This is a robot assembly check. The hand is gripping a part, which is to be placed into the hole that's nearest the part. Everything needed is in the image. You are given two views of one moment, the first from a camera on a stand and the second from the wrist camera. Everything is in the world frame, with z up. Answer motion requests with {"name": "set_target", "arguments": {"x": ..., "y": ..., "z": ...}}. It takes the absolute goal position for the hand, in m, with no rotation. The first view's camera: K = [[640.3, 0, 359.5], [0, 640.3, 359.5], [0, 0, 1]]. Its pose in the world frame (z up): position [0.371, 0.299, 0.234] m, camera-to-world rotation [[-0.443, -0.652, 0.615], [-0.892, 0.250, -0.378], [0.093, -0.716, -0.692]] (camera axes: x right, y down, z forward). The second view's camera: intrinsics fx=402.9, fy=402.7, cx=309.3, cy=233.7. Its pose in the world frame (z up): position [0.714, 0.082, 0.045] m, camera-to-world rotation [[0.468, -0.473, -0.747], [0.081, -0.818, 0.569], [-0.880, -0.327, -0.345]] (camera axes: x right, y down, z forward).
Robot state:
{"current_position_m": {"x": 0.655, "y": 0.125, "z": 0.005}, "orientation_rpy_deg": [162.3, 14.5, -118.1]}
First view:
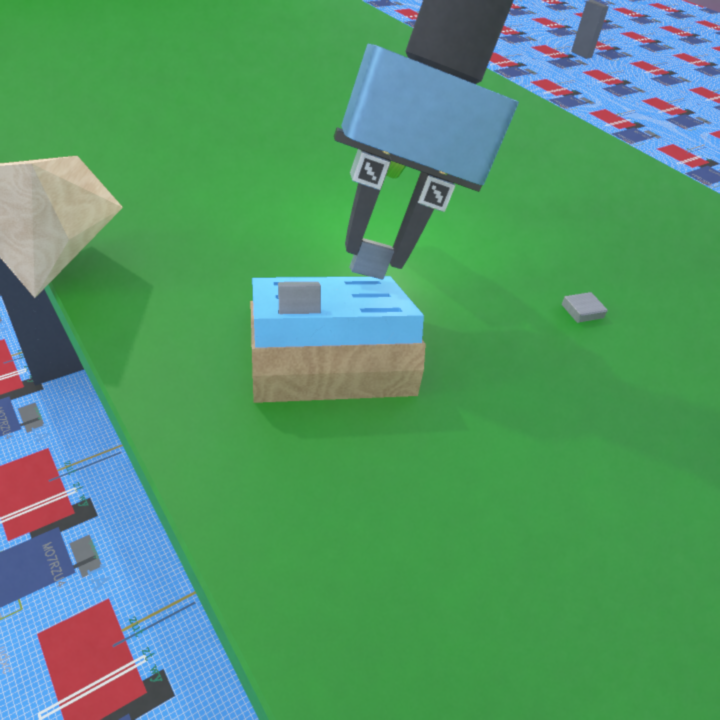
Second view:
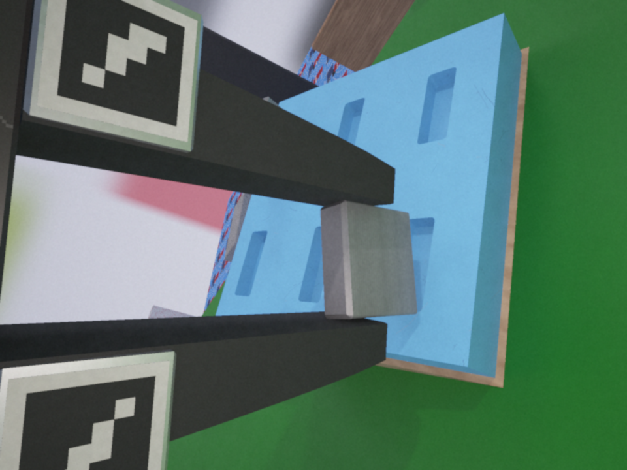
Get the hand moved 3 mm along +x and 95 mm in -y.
{"name": "set_target", "arguments": {"x": 0.658, "y": 0.030, "z": 0.005}}
